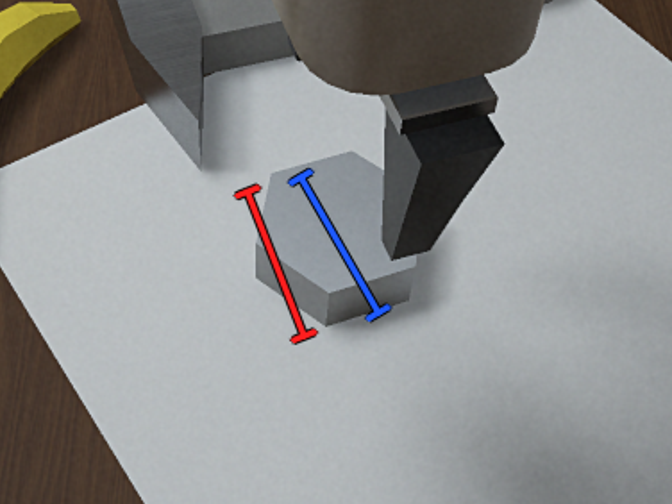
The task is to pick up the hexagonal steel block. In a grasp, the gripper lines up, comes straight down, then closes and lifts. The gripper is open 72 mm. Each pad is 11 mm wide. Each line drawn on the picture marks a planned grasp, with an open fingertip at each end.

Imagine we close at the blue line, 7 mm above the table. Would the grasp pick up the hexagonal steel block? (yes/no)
yes
